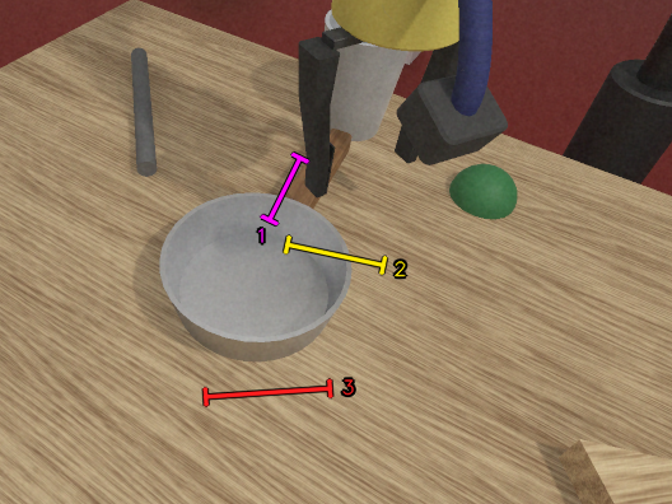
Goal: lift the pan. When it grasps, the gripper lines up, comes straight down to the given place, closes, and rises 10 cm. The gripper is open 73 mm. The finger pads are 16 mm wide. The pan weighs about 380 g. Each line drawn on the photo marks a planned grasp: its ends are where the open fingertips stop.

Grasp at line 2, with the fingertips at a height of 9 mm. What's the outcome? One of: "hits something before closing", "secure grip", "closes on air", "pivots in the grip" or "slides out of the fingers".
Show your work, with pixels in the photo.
Open fingertips: (287, 244) and (383, 265)
Way in: clear.
The fingers overlap it by 28 mm from their tips.
Width at the pads: 24 mm
Once gripped, the pads press on it about 25° from head-on.
Weight: about 380 g
Center of mass: (260, 271), 52 mm horizontally from the middle of where it's gripped
That's more twist than the pads can resist.
Answer: pivots in the grip
